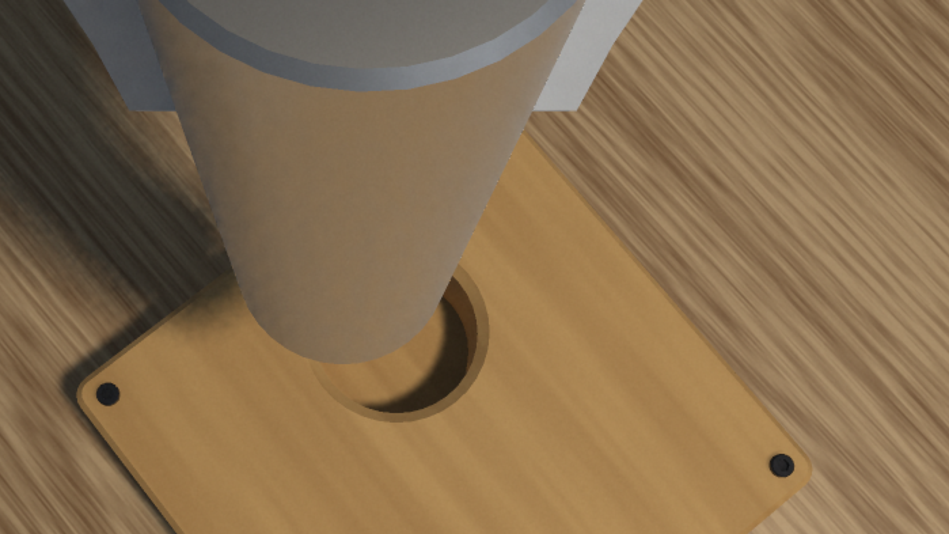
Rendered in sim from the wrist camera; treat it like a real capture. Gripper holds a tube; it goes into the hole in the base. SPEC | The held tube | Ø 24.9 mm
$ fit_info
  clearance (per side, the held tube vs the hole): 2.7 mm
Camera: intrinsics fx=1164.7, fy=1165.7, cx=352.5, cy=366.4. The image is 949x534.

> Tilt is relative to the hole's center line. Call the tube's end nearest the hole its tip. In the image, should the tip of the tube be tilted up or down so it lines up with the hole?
down
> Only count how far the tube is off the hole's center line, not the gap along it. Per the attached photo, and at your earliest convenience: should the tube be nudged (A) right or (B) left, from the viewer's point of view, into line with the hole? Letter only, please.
A
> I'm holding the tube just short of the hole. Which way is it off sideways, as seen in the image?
Left.
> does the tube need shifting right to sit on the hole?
yes
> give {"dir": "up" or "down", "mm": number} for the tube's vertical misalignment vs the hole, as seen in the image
{"dir": "down", "mm": 8.0}
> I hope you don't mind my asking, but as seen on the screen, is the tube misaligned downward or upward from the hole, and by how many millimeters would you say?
Downward, 8.0 mm
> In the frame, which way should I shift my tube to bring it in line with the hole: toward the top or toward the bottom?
top
